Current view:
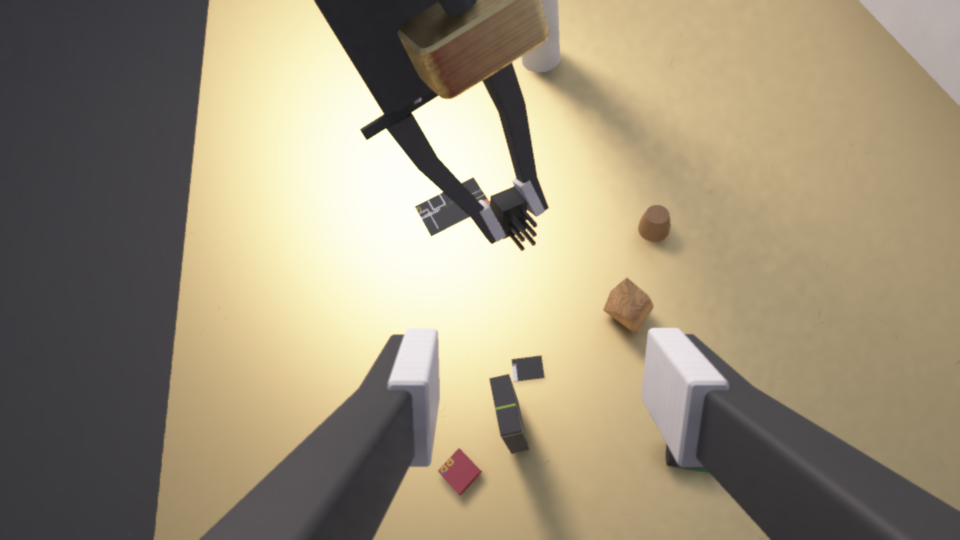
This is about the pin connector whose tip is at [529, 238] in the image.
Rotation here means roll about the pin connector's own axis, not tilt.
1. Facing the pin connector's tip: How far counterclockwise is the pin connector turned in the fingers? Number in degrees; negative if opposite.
-16

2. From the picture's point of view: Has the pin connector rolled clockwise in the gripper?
Yes

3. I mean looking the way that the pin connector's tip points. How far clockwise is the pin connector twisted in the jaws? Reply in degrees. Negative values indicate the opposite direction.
-16
